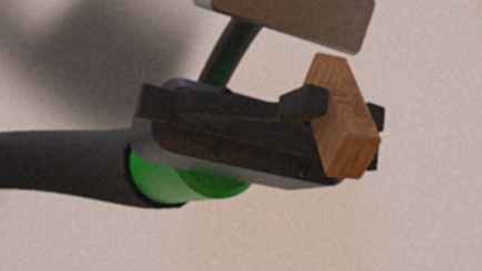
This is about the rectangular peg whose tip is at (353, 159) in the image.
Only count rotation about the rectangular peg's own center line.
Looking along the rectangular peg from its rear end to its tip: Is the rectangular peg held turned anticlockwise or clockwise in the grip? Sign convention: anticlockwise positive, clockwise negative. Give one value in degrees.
-10.1
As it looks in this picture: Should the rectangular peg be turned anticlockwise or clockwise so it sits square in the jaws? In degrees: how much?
Clockwise, 10.1°
